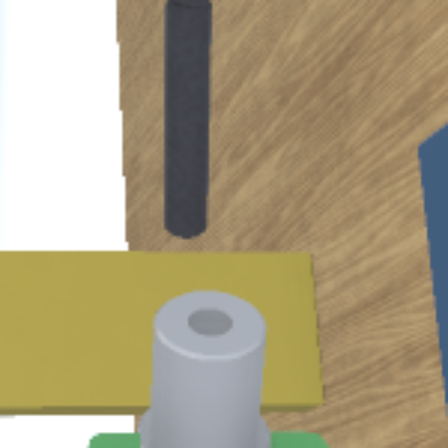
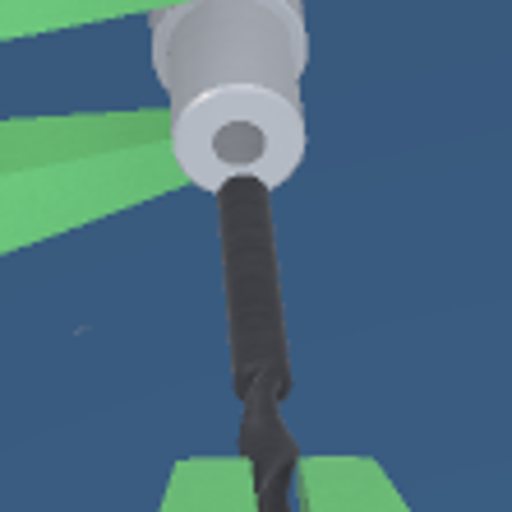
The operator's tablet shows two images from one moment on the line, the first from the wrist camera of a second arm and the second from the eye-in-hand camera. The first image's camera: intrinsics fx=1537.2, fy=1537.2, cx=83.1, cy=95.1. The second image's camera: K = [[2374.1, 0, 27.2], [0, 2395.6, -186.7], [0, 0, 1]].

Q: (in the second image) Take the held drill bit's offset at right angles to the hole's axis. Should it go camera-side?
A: No.

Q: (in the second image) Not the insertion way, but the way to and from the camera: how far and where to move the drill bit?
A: 3 mm farther from the camera

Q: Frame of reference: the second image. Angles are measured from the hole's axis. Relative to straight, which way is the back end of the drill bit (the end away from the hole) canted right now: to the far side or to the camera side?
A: Camera side

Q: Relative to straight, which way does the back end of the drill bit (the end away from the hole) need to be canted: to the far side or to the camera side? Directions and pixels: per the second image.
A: Far side
